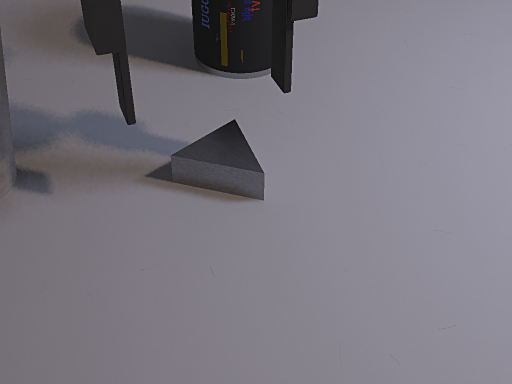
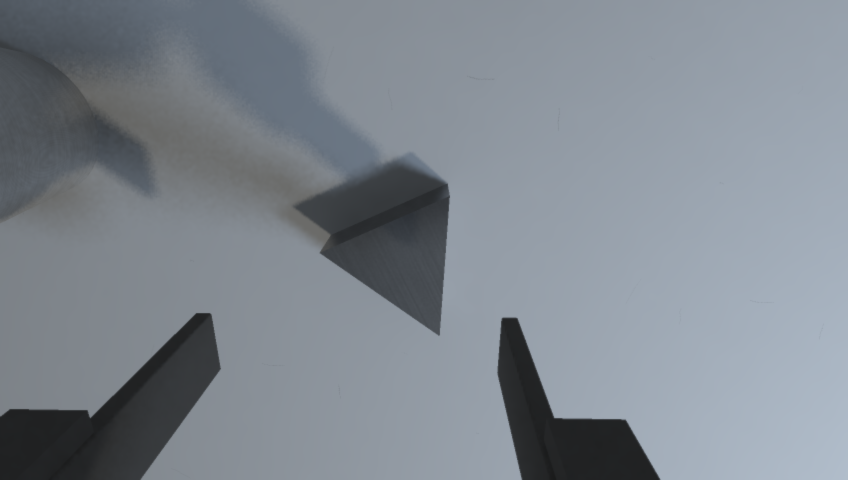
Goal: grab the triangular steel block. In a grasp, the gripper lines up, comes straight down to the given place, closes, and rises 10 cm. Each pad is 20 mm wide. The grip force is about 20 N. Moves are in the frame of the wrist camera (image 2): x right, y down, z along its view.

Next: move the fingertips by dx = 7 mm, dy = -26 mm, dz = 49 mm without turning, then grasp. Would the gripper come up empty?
No
